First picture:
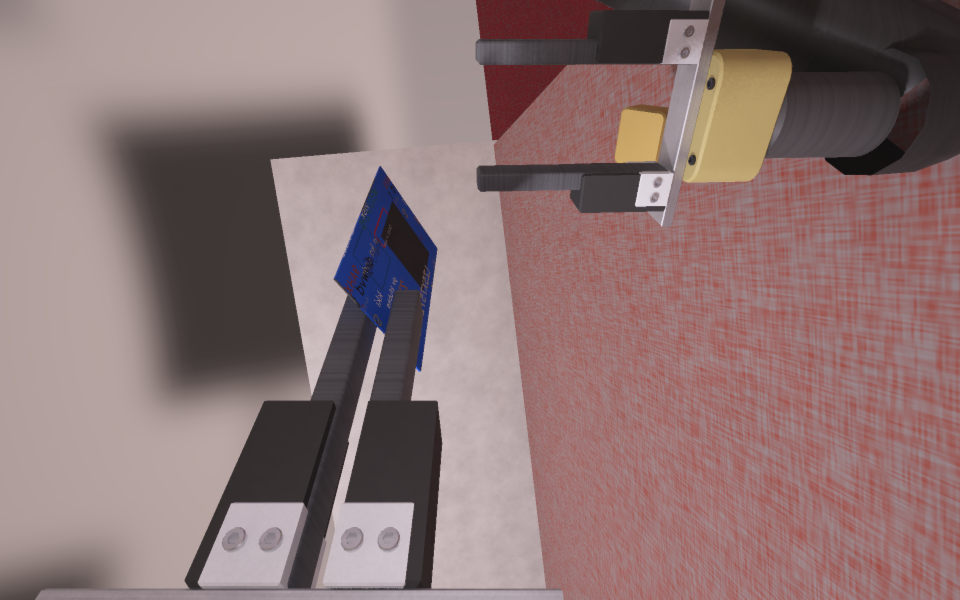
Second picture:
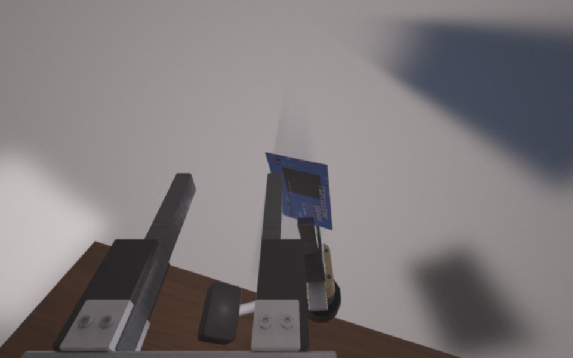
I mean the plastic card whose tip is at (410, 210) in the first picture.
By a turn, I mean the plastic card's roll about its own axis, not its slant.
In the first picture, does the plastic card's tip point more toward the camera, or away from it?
away
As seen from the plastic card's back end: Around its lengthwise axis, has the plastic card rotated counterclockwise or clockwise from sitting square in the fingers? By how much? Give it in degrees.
26.5° counterclockwise
